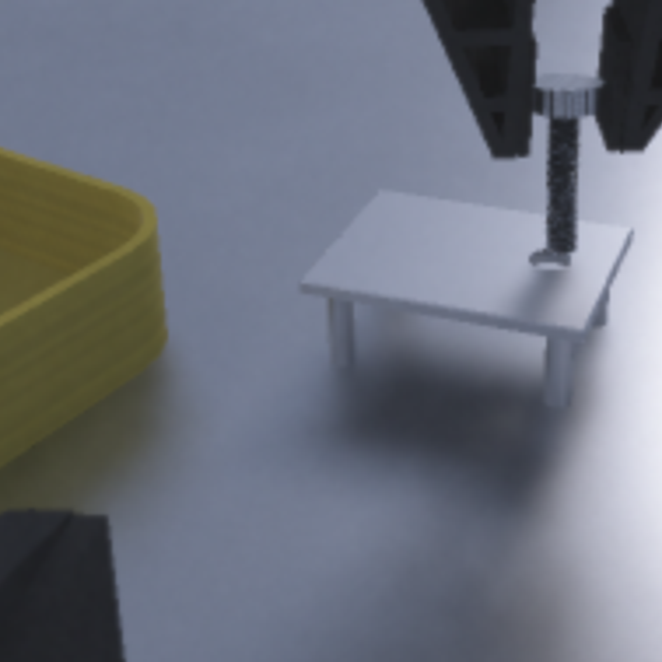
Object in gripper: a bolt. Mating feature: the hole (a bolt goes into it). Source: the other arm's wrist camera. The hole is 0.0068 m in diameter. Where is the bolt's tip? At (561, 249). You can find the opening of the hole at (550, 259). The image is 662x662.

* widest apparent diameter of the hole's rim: 36 px
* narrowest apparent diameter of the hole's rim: 18 px
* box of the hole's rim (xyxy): [531, 250, 568, 268]
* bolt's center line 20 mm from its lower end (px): (563, 145)
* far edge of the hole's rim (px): (550, 250)
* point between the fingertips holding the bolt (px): (562, 136)
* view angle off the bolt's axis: 70.6°
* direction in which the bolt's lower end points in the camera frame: [0.00, 0.97, 0.26]
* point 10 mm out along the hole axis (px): (551, 211)
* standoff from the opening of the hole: 2 mm
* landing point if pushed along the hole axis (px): (560, 258)
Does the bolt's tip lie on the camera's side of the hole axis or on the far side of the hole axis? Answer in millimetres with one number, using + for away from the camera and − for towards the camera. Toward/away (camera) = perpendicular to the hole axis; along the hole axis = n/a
1
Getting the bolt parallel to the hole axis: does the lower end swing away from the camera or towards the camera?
away
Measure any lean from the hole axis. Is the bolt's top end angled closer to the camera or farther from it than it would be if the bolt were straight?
It's angled farther from the camera.
